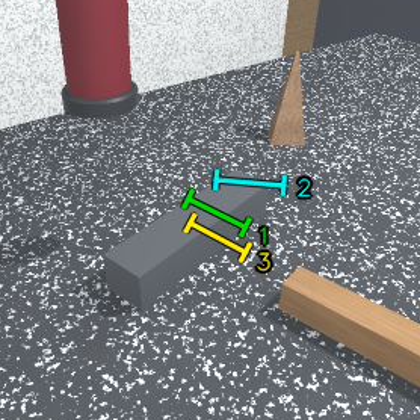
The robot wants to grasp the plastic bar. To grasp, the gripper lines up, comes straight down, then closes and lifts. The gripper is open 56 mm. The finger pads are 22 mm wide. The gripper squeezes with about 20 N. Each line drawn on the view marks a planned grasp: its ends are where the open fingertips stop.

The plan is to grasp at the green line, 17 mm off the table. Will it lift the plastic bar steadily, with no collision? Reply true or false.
true
